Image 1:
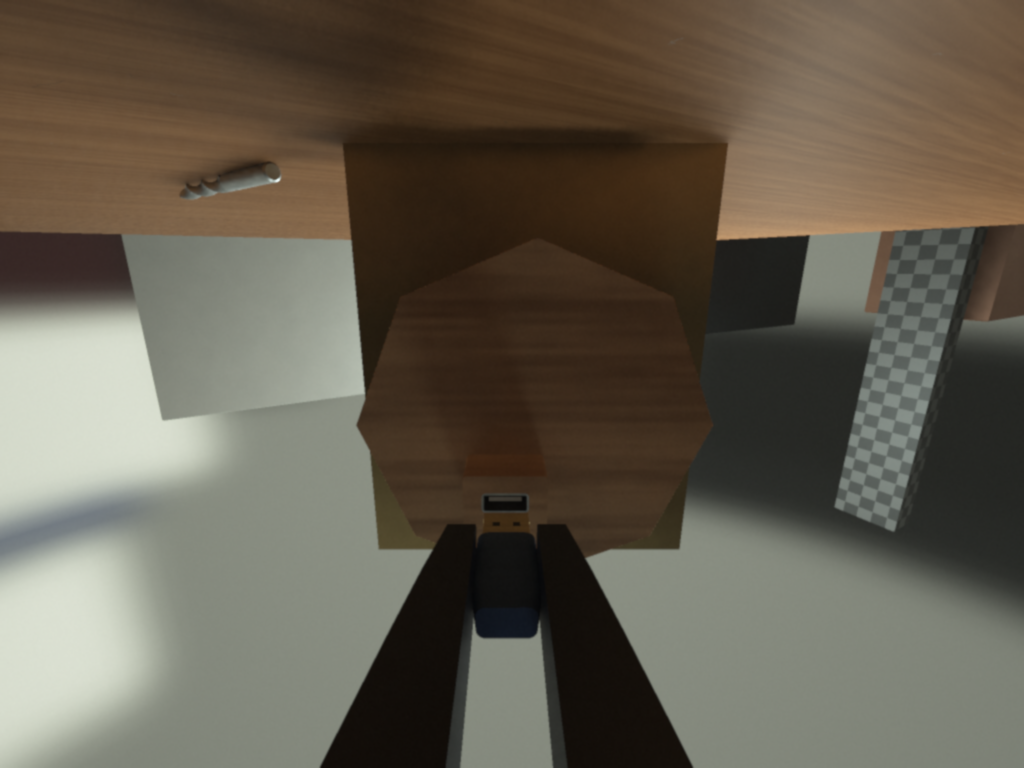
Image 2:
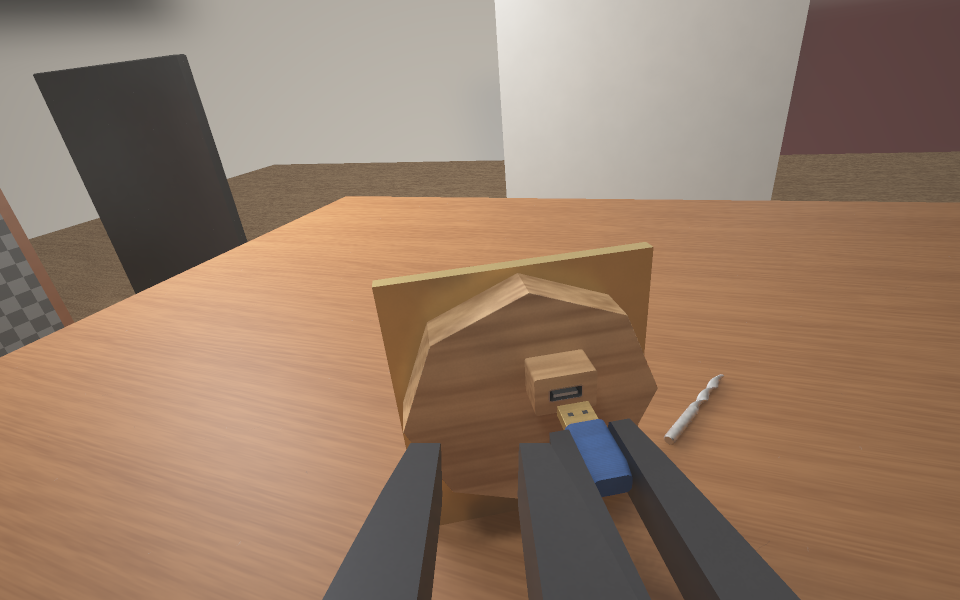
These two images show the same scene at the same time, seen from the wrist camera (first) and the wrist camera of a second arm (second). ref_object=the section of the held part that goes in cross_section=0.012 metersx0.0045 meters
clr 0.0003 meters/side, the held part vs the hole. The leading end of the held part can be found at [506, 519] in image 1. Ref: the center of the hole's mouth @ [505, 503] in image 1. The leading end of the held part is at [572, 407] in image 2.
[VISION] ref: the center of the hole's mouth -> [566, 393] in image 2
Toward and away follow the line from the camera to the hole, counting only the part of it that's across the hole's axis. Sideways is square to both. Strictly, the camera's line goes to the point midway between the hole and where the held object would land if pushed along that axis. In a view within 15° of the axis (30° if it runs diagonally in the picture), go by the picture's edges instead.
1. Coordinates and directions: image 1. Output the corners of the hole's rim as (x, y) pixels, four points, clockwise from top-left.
[483, 495], [527, 495], [526, 511], [483, 511]

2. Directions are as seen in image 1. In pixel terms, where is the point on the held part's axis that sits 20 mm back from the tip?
[506, 567]

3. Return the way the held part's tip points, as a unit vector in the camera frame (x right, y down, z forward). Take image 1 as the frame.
[0.00, -0.27, 0.96]

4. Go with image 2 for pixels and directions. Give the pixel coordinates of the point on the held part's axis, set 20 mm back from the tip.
[592, 446]

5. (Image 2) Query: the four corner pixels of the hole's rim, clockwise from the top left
[549, 390], [582, 385], [581, 396], [550, 401]

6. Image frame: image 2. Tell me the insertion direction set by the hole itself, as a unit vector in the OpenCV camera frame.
[-0.16, -0.44, 0.89]

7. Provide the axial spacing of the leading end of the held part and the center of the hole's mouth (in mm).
8.5

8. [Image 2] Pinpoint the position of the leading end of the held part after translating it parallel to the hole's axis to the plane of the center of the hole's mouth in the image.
[565, 393]

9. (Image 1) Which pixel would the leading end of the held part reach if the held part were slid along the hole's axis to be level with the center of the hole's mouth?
[506, 503]

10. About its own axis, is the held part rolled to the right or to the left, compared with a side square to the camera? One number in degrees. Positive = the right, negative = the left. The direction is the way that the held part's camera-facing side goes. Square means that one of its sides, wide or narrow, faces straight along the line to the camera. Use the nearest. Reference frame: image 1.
0.2

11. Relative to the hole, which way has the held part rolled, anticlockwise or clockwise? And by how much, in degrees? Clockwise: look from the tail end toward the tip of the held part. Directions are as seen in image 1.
0.0°
